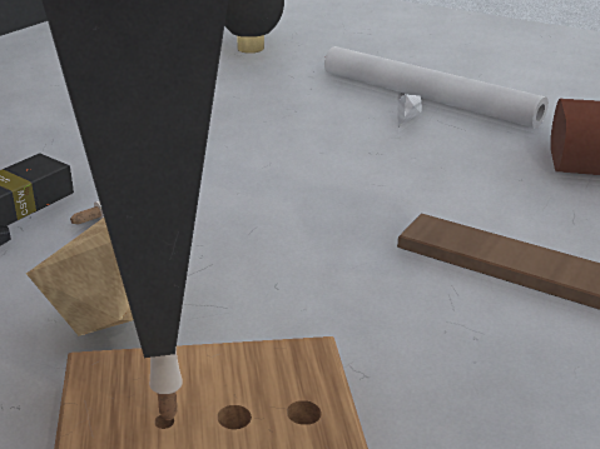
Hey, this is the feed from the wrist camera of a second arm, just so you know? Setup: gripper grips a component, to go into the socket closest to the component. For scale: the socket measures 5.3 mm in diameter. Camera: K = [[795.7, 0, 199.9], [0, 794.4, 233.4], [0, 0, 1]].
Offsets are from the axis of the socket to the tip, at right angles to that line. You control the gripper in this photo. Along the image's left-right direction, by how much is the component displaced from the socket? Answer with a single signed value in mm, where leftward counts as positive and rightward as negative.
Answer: -1 mm
